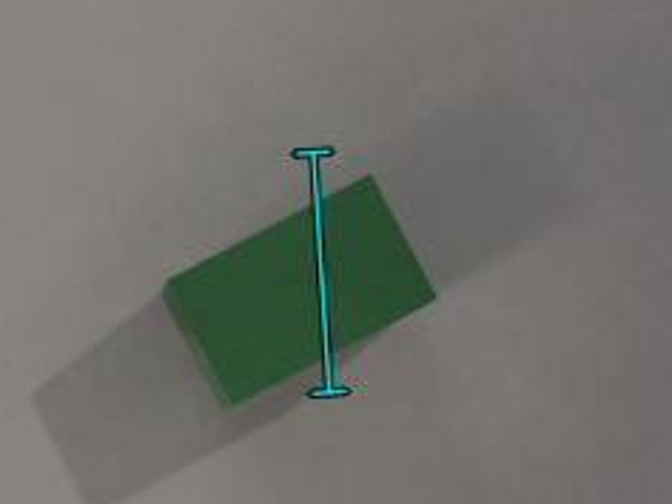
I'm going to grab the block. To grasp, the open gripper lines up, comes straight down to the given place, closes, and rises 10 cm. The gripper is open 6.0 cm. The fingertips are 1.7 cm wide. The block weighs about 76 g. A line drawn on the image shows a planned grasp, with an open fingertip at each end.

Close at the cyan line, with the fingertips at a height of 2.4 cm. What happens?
It's held firmly, and lifts cleanly.
